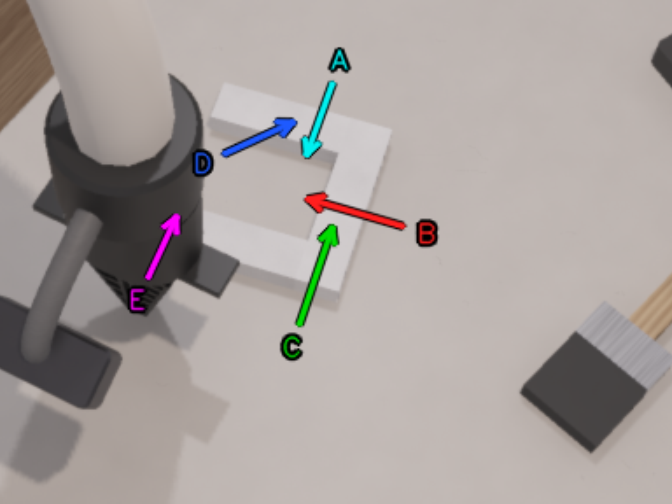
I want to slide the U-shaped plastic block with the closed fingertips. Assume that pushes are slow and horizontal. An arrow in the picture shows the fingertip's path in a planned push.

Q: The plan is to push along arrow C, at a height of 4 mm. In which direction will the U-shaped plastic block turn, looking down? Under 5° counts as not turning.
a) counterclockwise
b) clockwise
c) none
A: a
